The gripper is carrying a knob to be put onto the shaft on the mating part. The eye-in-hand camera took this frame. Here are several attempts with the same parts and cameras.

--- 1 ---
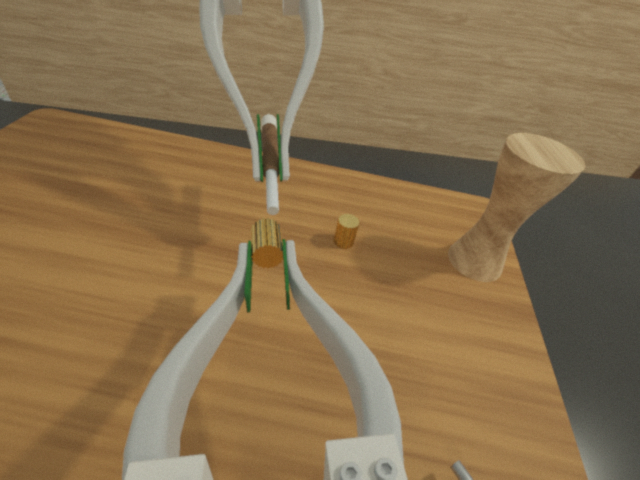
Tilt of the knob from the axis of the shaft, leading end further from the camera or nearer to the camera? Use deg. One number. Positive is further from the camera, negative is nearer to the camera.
9.1
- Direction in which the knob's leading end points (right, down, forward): [-0.14, -0.65, 0.75]

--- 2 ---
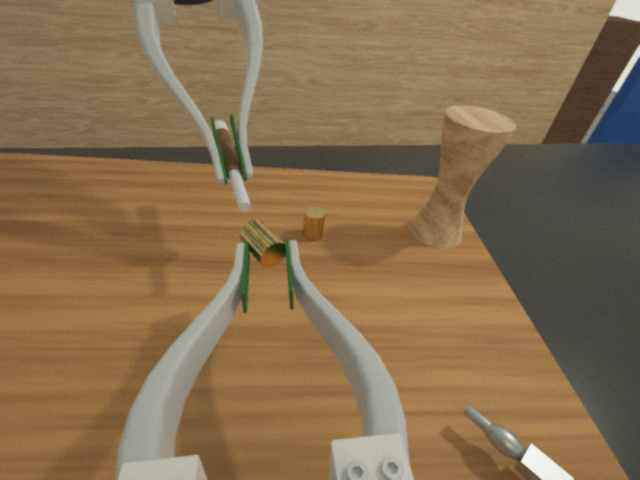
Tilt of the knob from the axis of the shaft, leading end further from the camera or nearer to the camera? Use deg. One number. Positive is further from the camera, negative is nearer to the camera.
2.3
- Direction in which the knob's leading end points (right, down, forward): [-0.59, -0.54, 0.60]

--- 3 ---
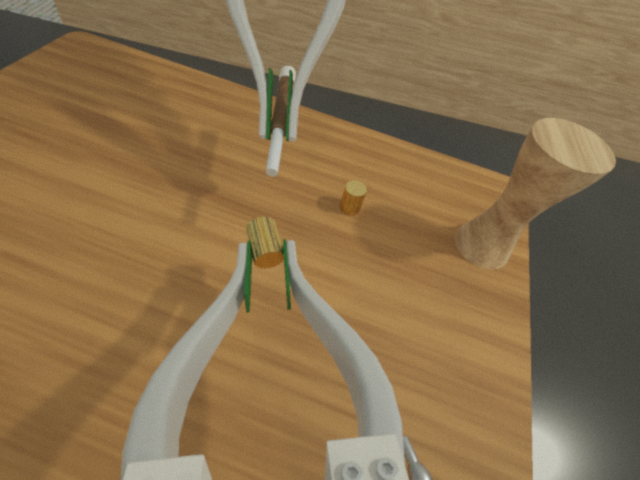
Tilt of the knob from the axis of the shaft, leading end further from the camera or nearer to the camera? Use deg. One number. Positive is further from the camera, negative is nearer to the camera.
4.9
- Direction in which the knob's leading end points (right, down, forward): [-0.28, -0.81, 0.51]

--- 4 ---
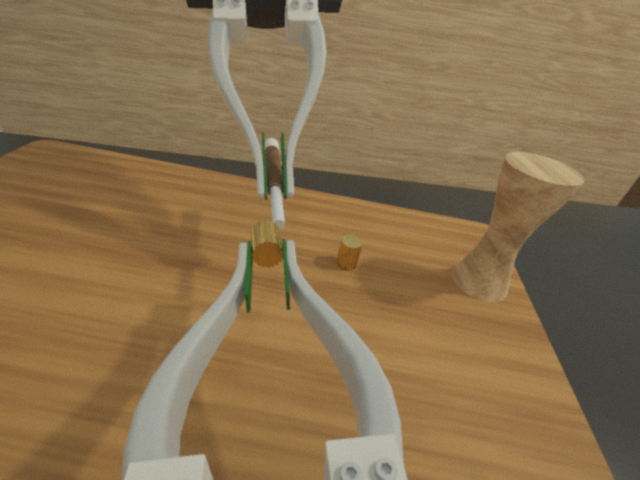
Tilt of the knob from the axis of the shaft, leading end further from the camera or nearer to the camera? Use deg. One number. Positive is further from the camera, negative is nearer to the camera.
10.4
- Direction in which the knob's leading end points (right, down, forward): [-0.17, -0.53, 0.83]

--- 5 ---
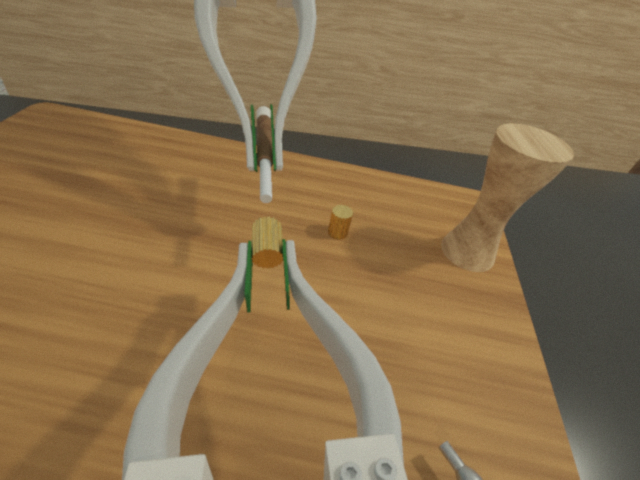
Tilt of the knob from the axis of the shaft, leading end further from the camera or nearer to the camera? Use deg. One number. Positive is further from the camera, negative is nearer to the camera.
0.0
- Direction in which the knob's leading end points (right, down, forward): [-0.10, -0.76, 0.64]

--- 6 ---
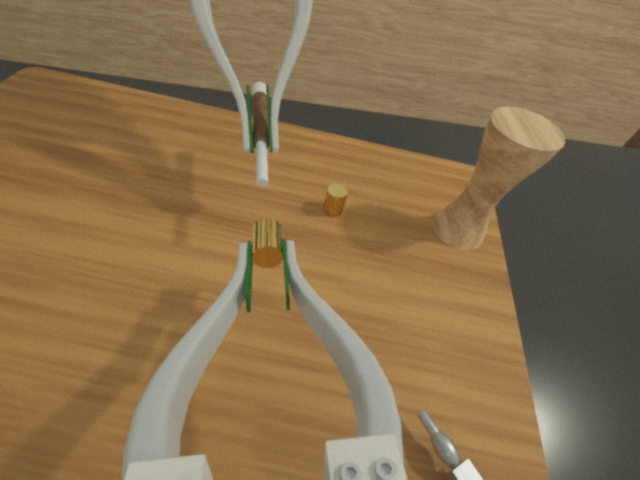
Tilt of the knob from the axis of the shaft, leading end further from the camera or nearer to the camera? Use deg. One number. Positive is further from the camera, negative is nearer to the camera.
13.9
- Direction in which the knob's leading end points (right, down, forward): [-0.10, -0.67, 0.73]

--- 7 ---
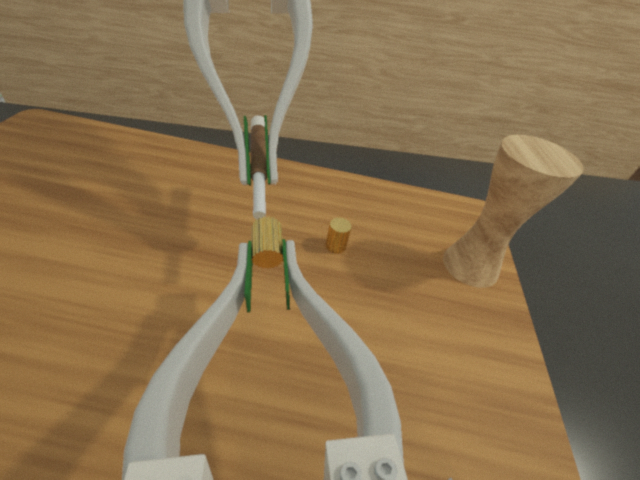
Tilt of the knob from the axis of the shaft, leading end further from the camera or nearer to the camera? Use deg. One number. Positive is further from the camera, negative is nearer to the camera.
-2.0
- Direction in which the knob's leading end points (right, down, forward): [-0.11, -0.78, 0.61]

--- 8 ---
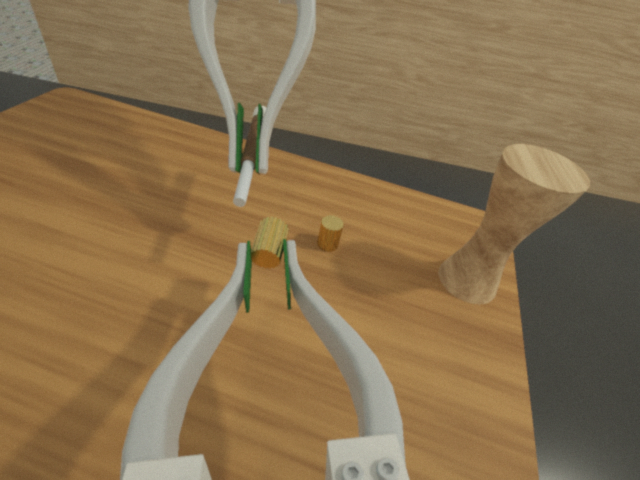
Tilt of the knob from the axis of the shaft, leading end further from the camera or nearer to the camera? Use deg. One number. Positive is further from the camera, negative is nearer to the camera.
-2.7
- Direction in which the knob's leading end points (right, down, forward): [0.14, -0.76, 0.63]
